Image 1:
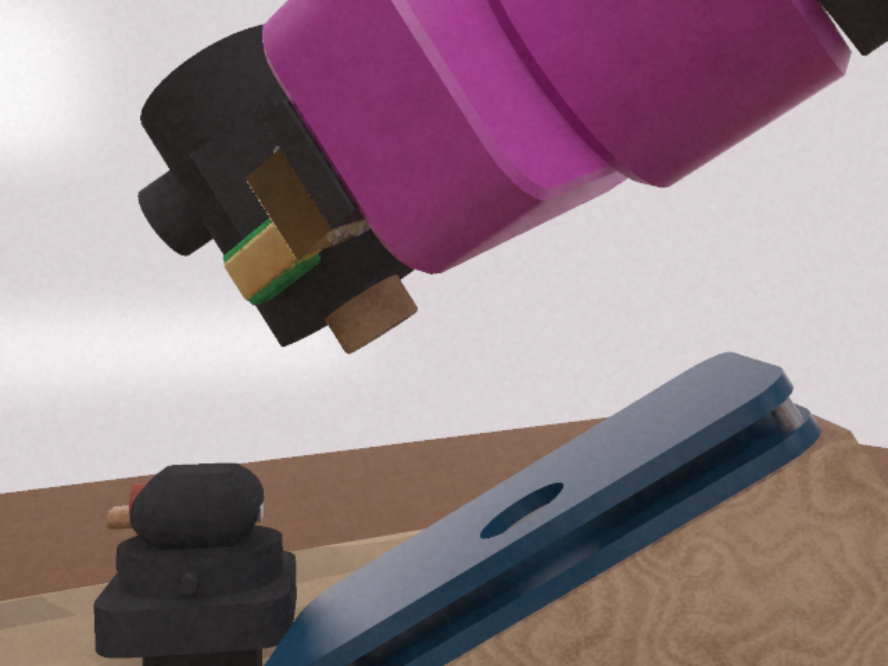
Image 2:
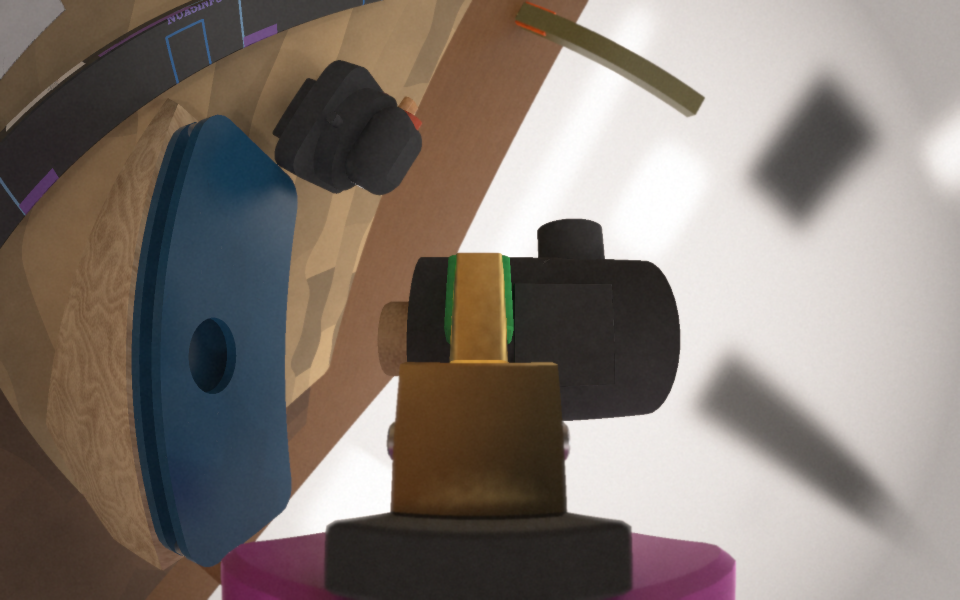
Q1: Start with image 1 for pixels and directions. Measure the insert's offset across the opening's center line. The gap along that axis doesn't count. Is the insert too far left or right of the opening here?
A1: left

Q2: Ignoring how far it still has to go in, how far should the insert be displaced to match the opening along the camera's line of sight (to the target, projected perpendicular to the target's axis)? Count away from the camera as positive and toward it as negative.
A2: -15 mm

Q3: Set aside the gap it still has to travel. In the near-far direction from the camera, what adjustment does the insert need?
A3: Move it nearer the camera.

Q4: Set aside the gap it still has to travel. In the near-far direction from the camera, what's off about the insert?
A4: It's too far from the camera.
